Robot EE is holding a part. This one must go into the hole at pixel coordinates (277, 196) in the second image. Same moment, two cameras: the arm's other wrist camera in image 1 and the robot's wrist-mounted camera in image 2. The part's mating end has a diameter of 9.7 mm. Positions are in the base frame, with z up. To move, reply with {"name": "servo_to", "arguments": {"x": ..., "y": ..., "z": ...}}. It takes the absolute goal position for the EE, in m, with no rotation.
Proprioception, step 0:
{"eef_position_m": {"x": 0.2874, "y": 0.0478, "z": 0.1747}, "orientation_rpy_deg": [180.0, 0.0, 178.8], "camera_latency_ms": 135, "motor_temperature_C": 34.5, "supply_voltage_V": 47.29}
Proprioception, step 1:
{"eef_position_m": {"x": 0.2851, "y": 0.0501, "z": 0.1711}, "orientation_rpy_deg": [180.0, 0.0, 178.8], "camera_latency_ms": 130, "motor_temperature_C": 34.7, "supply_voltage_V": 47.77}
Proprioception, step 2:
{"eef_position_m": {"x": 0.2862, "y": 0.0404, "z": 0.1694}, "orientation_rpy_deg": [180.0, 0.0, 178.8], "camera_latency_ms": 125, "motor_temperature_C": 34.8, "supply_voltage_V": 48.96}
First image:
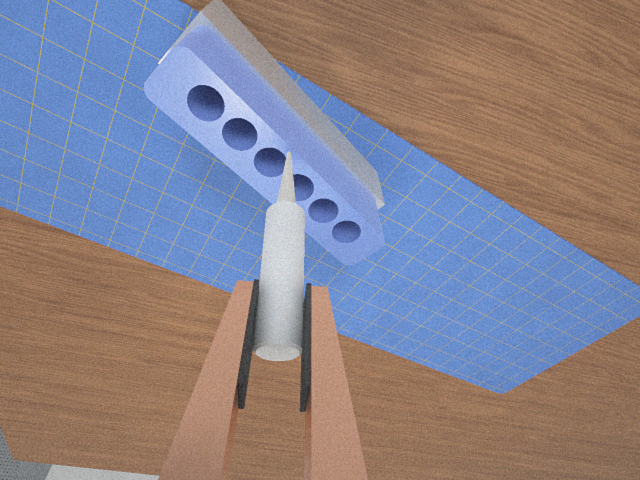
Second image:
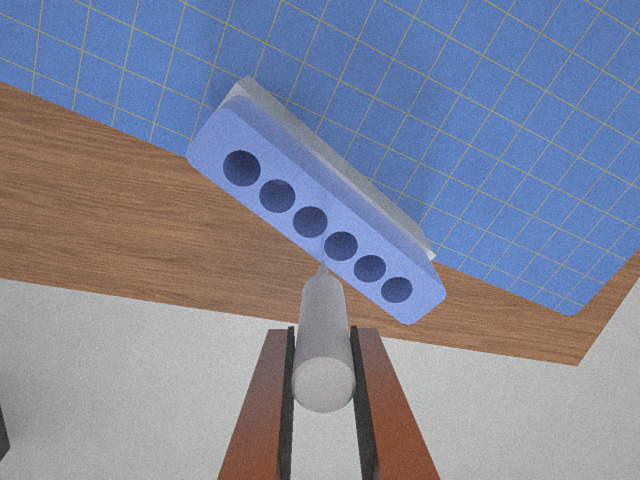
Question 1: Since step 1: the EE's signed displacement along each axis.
{"x": 0.0011, "y": -0.0097, "z": -0.0017}

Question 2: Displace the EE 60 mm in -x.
{"name": "servo_to", "arguments": {"x": 0.2262, "y": 0.0404, "z": 0.1694}}

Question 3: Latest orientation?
[180.0, 0.0, 178.8]
